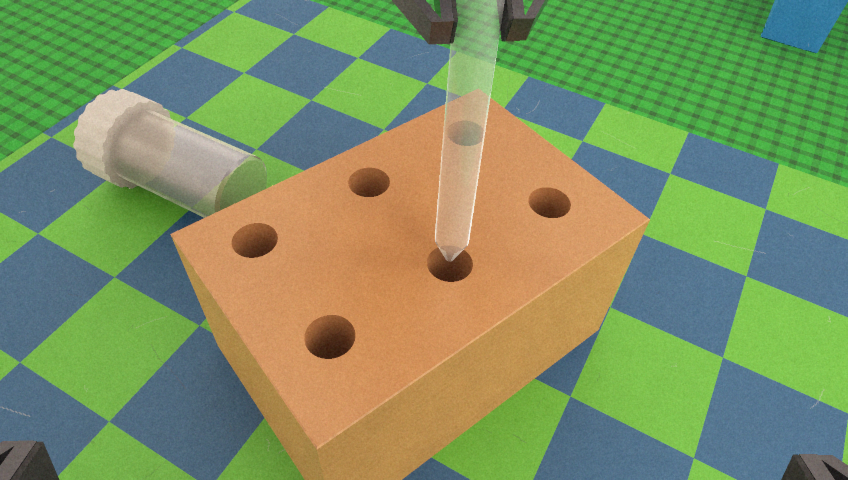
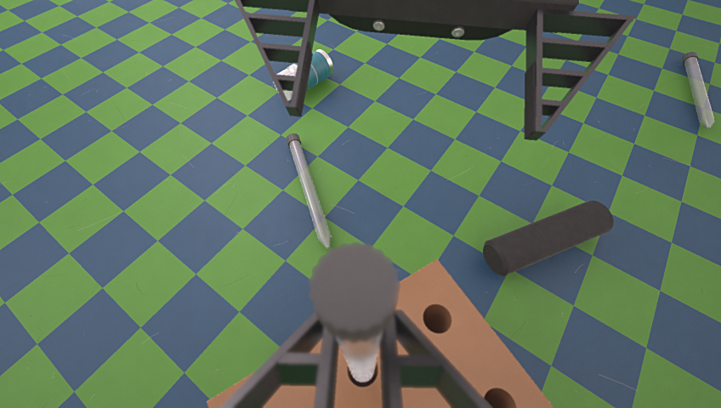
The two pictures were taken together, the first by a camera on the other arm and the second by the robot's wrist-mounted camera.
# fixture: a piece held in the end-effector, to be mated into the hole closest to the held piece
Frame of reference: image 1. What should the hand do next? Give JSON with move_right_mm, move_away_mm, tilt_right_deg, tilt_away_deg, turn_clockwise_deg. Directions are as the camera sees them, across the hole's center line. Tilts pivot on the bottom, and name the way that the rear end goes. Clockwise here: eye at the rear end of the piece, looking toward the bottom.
{"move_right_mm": 0.2, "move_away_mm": -0.6, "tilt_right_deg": 0, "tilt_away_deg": 0, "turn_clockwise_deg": 0}
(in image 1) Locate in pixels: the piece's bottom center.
(449, 258)
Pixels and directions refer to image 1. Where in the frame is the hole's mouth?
(449, 263)
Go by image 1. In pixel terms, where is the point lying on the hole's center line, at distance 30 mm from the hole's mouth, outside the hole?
(459, 177)
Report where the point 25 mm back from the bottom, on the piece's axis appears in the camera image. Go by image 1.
(457, 187)
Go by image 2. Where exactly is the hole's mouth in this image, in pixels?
(362, 369)
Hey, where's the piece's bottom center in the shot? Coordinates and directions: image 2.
(362, 370)
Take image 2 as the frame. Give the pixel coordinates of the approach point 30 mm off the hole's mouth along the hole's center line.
(362, 358)
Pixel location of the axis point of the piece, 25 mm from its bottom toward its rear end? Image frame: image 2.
(362, 362)
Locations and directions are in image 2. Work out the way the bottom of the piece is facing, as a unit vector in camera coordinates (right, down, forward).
[0.01, 0.54, 0.84]
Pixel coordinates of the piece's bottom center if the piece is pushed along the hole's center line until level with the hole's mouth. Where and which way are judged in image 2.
(362, 371)
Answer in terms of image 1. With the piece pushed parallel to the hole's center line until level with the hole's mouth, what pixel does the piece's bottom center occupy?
(449, 261)
